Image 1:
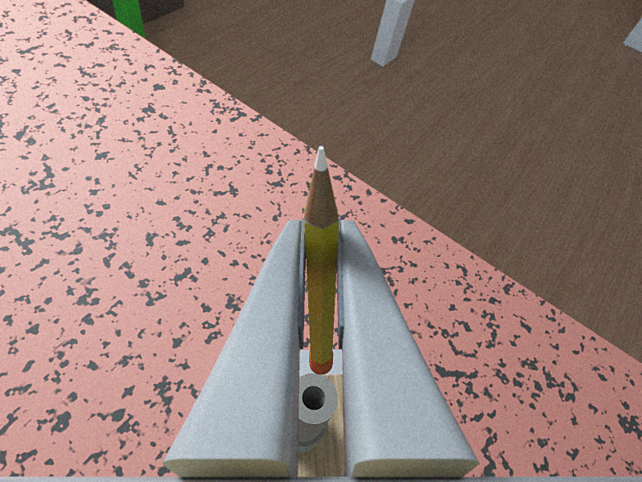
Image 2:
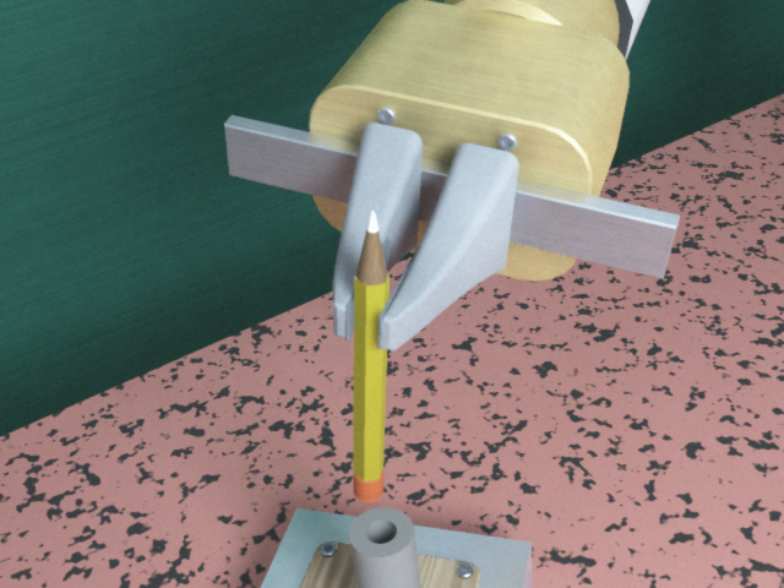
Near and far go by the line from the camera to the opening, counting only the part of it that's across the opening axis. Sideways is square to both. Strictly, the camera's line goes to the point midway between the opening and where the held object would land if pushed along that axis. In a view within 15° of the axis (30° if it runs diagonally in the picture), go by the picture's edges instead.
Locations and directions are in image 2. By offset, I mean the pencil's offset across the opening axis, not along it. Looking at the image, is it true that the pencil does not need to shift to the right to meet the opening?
No
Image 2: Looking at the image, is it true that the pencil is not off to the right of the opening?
Yes
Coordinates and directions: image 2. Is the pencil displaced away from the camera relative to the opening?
No
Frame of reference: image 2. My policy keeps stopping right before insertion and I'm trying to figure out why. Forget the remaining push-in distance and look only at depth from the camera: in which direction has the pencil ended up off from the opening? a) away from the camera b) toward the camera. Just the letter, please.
b
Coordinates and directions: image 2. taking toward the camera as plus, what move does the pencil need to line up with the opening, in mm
-5.5 mm
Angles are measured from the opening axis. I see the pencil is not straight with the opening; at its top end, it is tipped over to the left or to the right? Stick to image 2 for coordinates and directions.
It is tipped to the right.
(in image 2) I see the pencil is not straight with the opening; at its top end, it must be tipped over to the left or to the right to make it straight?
It must be tipped to the left.
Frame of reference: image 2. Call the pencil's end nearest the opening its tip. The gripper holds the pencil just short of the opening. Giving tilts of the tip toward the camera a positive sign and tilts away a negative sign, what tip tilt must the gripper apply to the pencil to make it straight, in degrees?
+7°
